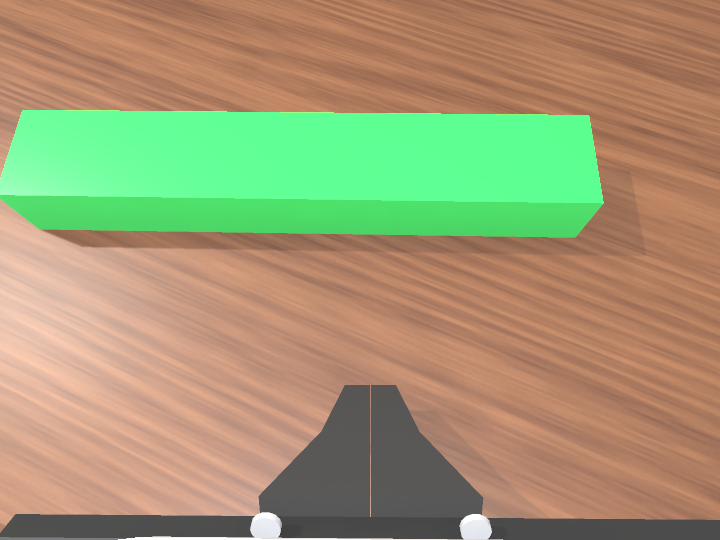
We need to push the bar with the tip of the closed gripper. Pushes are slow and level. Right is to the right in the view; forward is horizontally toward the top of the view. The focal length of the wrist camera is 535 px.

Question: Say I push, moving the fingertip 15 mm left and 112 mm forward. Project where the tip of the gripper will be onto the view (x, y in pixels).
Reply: (322, 62)

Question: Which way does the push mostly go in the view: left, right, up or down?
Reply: up

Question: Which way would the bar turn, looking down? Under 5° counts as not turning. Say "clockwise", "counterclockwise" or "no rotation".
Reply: counterclockwise

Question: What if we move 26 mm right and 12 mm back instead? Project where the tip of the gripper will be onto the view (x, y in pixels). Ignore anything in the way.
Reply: (477, 450)
